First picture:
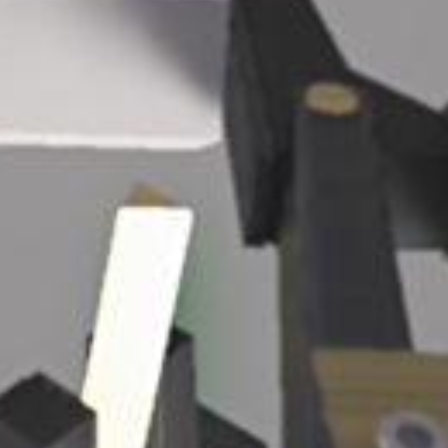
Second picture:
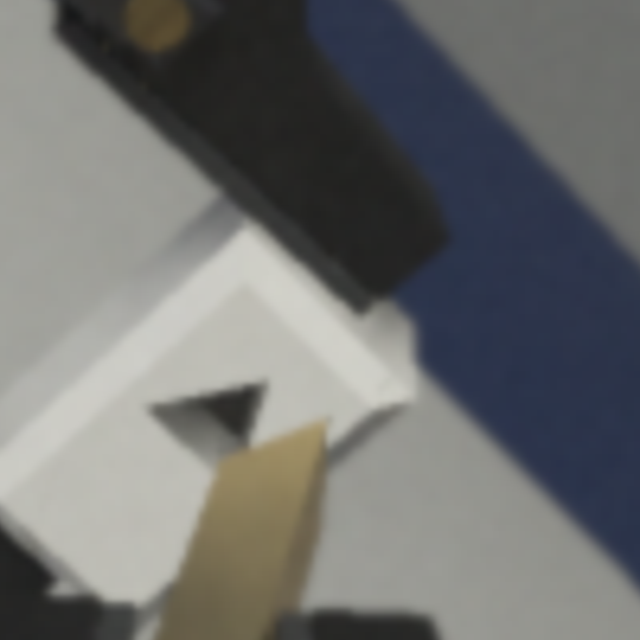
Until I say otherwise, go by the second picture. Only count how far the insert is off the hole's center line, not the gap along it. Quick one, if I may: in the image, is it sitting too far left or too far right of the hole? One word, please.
right
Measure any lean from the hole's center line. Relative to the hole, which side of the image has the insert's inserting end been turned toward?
Right
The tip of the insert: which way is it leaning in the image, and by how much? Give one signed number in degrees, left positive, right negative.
-6.9°
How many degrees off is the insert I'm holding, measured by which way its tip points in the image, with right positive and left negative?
6.9°
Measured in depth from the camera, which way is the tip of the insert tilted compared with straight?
Toward the camera
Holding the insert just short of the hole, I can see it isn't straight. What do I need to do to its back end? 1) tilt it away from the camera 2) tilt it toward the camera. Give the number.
2
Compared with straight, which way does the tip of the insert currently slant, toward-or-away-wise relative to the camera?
Toward the camera
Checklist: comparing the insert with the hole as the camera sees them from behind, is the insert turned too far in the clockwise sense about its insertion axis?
No
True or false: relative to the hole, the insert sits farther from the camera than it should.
False
